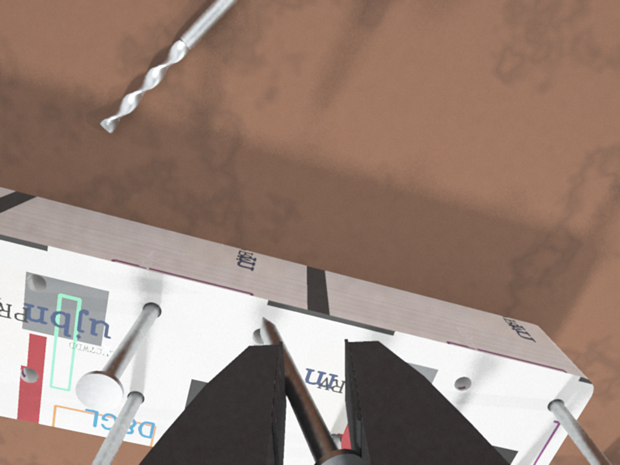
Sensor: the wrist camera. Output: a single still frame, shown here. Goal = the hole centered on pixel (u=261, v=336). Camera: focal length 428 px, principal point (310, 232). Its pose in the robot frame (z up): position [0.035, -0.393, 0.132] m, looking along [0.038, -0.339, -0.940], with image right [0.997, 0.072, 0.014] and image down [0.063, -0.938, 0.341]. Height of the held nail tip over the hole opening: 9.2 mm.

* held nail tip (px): (262, 318)
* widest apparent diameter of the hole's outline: 19 px
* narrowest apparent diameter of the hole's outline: 16 px
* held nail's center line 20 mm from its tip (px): (284, 364)
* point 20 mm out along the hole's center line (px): (253, 384)
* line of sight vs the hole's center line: 34°
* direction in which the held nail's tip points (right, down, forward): [-0.33, -0.31, 0.89]
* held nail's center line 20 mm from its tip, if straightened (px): (254, 368)
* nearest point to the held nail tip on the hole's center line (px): (258, 356)
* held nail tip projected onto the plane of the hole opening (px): (265, 300)
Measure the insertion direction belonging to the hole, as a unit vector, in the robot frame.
[0.00, 0.00, -1.00]
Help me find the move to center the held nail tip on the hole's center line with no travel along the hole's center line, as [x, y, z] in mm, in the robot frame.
[-0.8, -11.6, 0.0]
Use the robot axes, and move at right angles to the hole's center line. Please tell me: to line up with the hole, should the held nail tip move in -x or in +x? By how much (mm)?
0.8 mm -x
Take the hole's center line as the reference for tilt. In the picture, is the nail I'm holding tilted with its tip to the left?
Yes
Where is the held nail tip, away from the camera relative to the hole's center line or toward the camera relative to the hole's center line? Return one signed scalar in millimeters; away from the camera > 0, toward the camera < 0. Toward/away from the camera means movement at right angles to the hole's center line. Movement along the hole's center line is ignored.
-11.6
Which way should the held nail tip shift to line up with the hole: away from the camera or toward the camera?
away
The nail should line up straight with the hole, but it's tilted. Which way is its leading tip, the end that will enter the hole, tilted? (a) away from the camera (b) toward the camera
a
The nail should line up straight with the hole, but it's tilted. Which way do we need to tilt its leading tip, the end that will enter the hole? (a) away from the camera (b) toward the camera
b
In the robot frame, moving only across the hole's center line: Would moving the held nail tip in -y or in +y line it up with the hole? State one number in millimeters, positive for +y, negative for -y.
-11.6
